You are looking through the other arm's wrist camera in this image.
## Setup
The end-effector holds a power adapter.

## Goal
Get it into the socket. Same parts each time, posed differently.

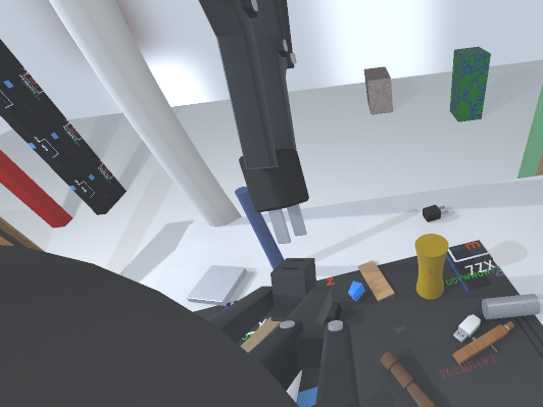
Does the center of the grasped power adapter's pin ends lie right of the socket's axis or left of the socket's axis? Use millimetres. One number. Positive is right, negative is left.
1
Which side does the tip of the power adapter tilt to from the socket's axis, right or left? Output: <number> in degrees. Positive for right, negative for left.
10
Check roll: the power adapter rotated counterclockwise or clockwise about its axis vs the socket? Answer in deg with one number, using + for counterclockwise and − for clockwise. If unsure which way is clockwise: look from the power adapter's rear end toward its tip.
-20
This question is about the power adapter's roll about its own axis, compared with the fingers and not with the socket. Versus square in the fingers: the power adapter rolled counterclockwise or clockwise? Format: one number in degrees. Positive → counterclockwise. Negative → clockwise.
-21
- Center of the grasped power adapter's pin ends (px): (293, 239)
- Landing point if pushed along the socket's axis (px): (295, 265)

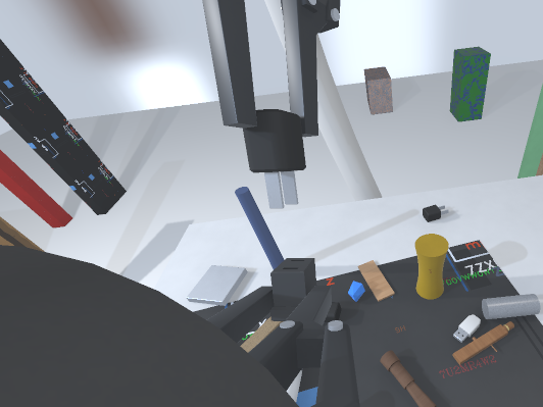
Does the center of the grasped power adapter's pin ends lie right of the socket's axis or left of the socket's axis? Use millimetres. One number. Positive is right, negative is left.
-2
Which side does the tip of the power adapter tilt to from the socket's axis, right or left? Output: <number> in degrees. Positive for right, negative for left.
3
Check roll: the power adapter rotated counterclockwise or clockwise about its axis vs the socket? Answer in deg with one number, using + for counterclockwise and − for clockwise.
-14
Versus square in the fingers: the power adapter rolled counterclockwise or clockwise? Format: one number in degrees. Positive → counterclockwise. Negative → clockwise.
20
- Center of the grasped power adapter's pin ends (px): (284, 206)
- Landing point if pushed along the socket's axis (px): (290, 264)

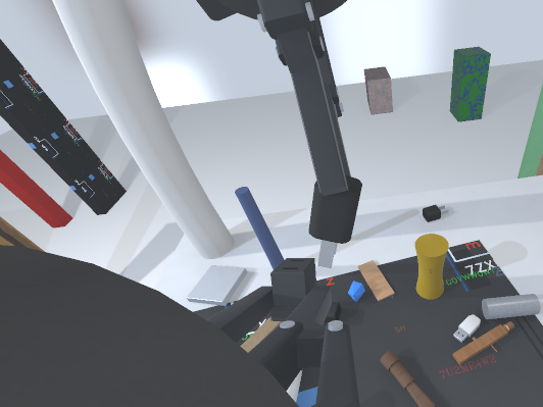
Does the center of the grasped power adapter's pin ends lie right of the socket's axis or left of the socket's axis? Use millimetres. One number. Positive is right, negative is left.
15
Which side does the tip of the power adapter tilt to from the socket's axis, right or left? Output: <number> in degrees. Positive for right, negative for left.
-10
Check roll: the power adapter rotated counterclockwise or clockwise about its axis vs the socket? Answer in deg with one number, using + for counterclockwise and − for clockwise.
0
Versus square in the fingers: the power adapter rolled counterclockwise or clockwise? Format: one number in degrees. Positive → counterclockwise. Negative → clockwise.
7
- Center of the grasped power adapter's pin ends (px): (327, 259)
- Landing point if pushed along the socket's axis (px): (327, 264)

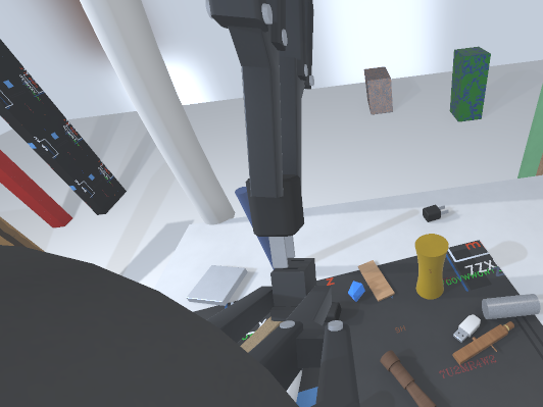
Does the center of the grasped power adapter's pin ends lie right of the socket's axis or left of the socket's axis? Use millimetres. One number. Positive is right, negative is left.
-4
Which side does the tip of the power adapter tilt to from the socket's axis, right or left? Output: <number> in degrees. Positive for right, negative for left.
1
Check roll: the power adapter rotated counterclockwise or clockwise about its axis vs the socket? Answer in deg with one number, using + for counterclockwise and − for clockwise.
1
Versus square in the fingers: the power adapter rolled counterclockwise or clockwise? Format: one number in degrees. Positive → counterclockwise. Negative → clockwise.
0
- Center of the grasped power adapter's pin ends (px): (284, 262)
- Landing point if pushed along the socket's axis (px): (285, 267)
